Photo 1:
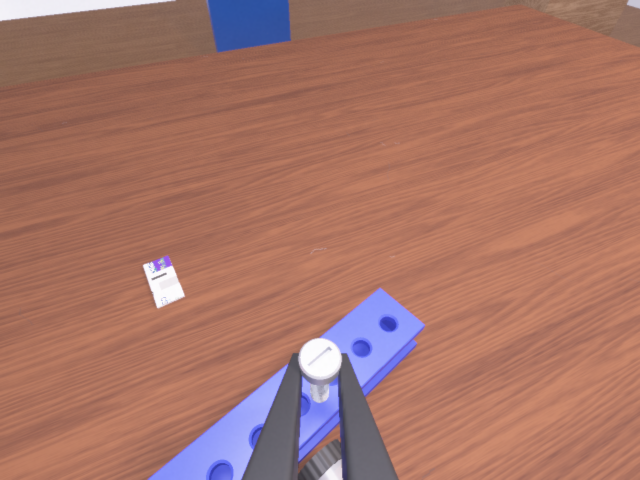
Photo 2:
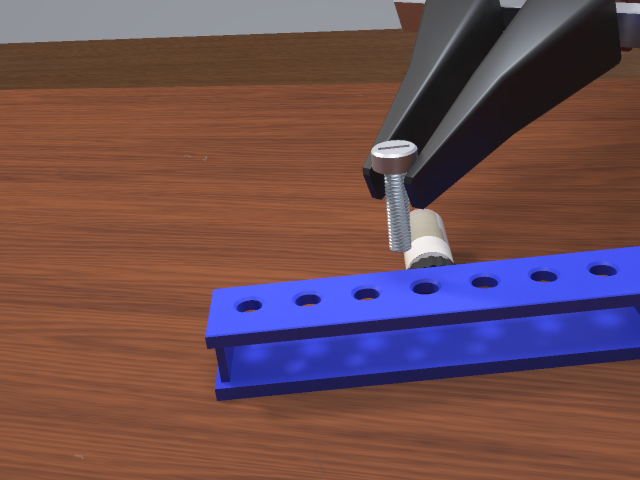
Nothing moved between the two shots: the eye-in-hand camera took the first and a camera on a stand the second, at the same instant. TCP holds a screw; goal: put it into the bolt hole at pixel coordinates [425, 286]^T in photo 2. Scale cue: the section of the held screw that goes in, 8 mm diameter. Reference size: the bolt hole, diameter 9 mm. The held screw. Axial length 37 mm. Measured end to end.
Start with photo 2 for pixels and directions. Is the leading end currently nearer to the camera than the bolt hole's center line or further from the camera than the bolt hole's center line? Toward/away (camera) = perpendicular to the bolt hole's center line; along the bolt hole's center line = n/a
further

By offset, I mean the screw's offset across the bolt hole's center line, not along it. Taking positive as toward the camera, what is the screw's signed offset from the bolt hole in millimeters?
-5 mm

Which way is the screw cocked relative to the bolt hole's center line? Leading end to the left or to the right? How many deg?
0°

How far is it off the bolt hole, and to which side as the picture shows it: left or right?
8 mm to the left

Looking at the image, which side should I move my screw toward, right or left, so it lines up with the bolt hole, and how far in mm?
Right, 8 mm
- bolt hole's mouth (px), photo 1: (298,404)
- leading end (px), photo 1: (319,393)
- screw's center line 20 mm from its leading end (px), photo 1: (319,375)
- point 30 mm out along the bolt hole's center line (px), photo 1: (295,378)
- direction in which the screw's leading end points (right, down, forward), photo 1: [-0.01, 0.67, 0.74]
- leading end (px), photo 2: (400,247)
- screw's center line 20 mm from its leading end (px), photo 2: (397,194)
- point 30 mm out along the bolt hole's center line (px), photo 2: (421,207)
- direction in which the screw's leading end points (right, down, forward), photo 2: [0.10, 0.89, 0.43]
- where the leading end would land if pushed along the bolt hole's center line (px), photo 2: (402,280)
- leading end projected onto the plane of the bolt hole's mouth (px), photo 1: (319,403)

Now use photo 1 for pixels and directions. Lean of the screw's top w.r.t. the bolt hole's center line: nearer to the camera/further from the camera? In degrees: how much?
0°
